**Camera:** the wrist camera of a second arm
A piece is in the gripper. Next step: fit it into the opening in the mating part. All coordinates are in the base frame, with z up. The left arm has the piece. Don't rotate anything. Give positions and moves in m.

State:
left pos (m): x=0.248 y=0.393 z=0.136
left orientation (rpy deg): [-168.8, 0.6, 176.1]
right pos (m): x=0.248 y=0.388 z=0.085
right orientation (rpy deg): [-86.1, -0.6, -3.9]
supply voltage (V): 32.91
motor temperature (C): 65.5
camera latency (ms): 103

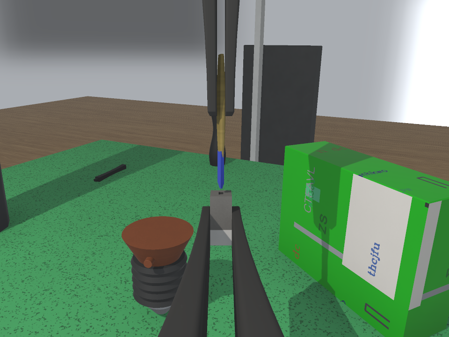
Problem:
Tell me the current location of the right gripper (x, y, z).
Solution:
x=0.248 y=0.388 z=0.085

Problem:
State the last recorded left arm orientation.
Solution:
[-168.8, 0.6, 176.1]

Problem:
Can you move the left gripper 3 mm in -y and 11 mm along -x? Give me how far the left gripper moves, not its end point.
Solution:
x=-0.011 y=-0.003 z=0.000
